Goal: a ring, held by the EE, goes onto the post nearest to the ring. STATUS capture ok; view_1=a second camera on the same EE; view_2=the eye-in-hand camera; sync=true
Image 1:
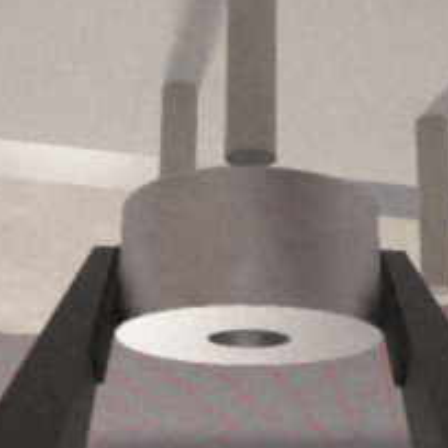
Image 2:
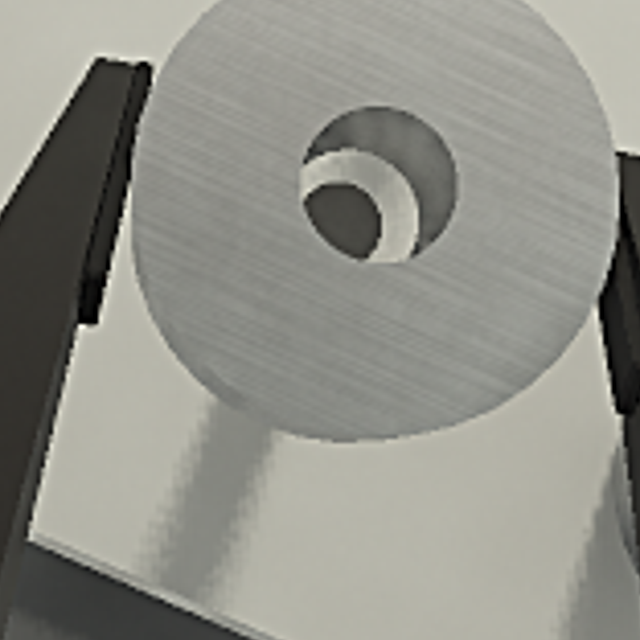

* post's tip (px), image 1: (250, 159)
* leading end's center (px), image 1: (250, 214)
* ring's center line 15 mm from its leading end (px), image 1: (248, 326)
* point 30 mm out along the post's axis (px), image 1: (248, 383)
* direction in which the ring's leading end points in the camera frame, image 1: [0.01, -0.96, 0.27]
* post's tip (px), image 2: (338, 225)
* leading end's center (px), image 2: (349, 219)
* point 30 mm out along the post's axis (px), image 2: (393, 159)
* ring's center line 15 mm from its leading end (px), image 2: (376, 187)
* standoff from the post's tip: 8.0 mm
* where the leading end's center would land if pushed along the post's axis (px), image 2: (337, 233)
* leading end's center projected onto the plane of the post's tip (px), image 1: (250, 157)

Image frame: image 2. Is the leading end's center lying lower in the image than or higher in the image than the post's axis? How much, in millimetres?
lower, 0.7 mm

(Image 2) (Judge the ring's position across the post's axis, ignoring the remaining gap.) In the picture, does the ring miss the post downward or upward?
It misses downward in the picture.

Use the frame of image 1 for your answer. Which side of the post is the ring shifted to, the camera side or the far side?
The camera side, 0.7 mm.

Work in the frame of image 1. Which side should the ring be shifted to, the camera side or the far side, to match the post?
The far side, 0.7 mm.
